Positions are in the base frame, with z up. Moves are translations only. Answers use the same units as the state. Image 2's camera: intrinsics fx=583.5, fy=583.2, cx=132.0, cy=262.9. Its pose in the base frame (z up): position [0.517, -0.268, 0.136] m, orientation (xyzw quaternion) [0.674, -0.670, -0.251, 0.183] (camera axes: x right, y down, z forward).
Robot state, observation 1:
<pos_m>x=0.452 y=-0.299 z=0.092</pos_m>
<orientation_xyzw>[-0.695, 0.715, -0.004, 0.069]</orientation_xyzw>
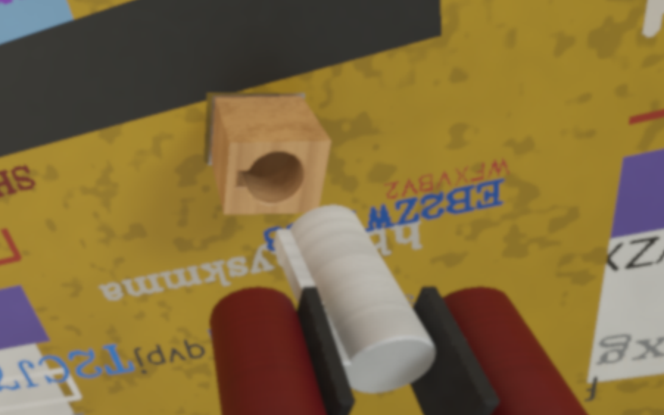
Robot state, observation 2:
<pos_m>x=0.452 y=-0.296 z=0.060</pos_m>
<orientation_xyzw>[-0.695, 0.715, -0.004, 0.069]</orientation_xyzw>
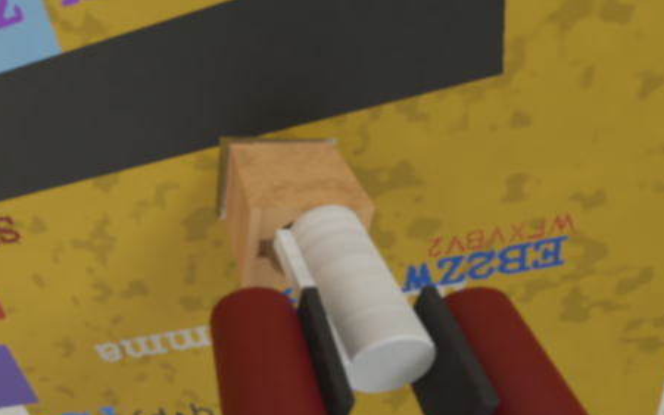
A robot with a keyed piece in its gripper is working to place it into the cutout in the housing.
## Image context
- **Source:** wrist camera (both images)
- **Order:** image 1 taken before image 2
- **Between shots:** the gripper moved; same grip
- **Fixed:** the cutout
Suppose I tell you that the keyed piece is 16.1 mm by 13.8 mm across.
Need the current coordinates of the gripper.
x=0.452 y=-0.296 z=0.060
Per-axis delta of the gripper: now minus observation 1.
x=0.000 y=0.003 z=-0.032
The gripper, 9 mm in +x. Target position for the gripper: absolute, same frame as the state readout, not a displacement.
x=0.461 y=-0.296 z=0.060
